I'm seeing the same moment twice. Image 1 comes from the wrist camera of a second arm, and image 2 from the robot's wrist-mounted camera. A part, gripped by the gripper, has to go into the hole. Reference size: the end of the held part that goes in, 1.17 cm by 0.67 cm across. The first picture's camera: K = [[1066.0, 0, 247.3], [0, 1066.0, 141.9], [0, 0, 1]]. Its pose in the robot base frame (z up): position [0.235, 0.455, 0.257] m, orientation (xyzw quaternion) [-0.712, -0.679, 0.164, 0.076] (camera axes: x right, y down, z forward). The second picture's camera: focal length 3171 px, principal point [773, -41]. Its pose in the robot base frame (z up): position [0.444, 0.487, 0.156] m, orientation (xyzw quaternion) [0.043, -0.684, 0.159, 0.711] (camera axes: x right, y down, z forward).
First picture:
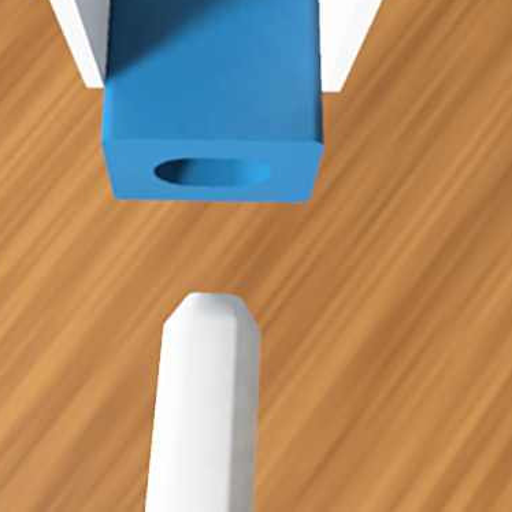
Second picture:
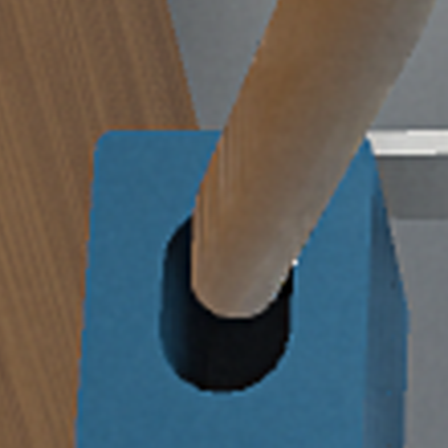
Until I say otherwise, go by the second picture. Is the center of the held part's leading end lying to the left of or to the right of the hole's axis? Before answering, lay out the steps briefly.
Leading end at [231, 255], hole at [226, 297]
Gap along the axis ≈ 17.8 mm
Pushed straight in, it lands at [253, 304]
Its miss has a component of 27.0 px to the right
Scale that way ≈ 12.53 px/mm
Offset = 27.0 / 12.53 = 2.2 mm
=> right
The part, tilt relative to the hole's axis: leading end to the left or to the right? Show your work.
Leading end at [231, 255]
50 mm back along its center line: [336, 38]
If it were straight, that would be at [149, 69]
The difference has a component of 183.1 px to the right
At about 16.64 px/mm, that's 183.1 / 16.64 = 11.0 mm
Its back end leans asin(11.0 / 50) = 13° that way, so its leading end points to the left
=> left
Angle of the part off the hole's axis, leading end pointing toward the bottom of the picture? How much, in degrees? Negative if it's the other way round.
+3
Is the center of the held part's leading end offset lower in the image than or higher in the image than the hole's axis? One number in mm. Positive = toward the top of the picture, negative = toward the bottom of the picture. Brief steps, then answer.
Leading end at [231, 255], hole at [226, 297]
Gap along the axis ≈ 17.8 mm
Pushed straight in, it lands at [253, 304]
Its miss has a component of 7.0 px toward the bottom of the picture
Scale that way ≈ 12.25 px/mm
Offset = 7.0 / 12.25 = 0.6 mm
=> -0.6
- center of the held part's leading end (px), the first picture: [214, 300]
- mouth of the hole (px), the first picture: [212, 172]
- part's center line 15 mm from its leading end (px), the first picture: [206, 417]
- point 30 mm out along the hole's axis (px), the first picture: [208, 403]
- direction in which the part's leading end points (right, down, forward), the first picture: [0.05, -0.81, 0.58]
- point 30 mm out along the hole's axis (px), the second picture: [184, 208]
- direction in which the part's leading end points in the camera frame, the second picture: [-0.28, 0.35, 0.89]
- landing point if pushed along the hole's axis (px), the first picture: [216, 167]
